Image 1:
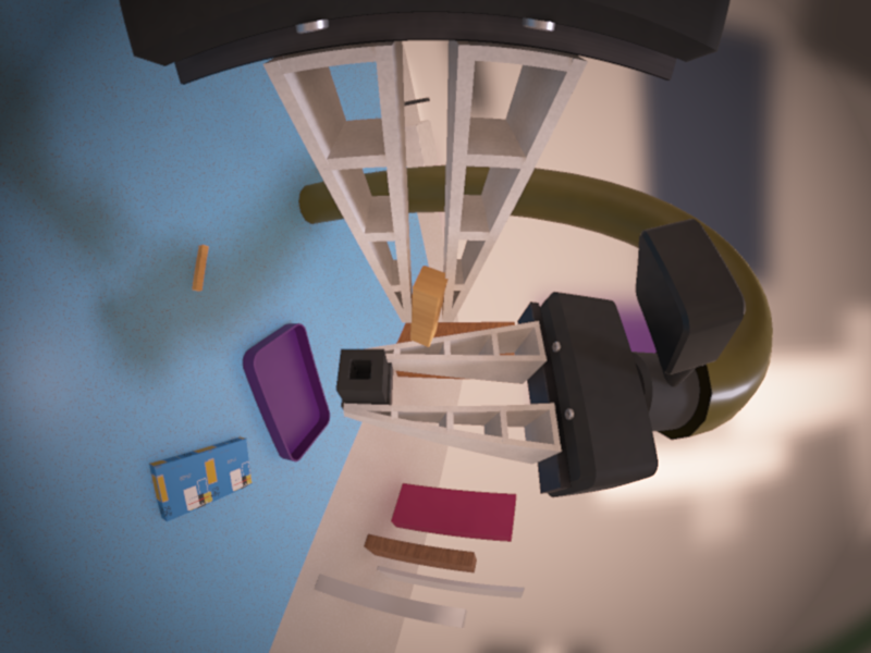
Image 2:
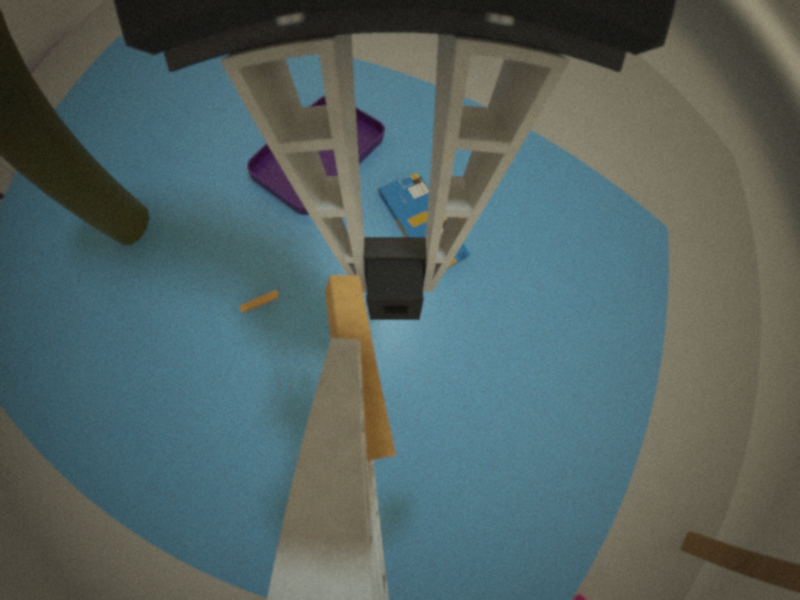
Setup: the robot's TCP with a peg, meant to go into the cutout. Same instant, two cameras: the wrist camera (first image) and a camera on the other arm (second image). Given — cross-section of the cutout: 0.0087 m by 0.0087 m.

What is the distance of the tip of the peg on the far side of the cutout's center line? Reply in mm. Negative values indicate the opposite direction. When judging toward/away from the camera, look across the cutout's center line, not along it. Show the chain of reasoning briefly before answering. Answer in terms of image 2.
Image 2: tip at [341, 283], cutout at [394, 310]
Image 1: tip at [423, 334], cutout at [360, 369]
Let g be the gap along the axis, d the offset away from image 2's camera, and s the offset to the right in image 2
s ≈ -16.6 mm
In image 2 it looks -7.4 mm out along the axis: 0.93 g + 0.37 d + 0.03 s = -7.4
In image 1 it looks 29.1 mm across the axis (right is positive): -0.87 d - 0.49 s = 29.1
Solving: g = 2.2 mm, d = -24.1 mm
=> -24.1

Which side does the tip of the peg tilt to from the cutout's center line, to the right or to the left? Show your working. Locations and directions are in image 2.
Tip at [341, 283]
30 mm back along its center line: [359, 391]
If it were straight, that would be at [335, 394]
The difference has a component of 25.3 px to the right
At about 4.15 px/mm, that's 25.3 / 4.15 = 6.1 mm
Its tail end leans asin(6.1 / 30) = 12° that way, so its tip points to the left
=> Left

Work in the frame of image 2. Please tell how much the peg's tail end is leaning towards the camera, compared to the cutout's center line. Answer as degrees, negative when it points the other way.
+5

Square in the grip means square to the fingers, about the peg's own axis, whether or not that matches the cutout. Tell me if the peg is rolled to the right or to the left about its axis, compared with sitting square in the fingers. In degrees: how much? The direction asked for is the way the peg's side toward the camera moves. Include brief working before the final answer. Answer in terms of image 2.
Across its tip, its midline runs from [326, 283] to [356, 284]
Square in the fingers, that would run from [326, 286] to [357, 281]
So it's rolled about 22° to the right
=> 22 degrees right

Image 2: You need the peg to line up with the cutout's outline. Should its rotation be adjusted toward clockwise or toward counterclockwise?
It should be adjusted toward counterclockwise.
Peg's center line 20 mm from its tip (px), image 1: [426, 316]
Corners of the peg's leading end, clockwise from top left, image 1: [417, 322], [436, 329], [429, 347], [409, 339]
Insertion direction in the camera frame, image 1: [0.00, 0.55, 0.84]
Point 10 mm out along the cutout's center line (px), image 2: [394, 338]
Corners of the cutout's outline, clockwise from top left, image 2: [381, 306], [407, 306], [407, 315], [382, 315]
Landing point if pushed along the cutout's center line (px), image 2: [342, 276]
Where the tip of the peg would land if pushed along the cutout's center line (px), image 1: [423, 337]

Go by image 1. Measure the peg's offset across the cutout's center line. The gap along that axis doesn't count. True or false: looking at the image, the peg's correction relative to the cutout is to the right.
False
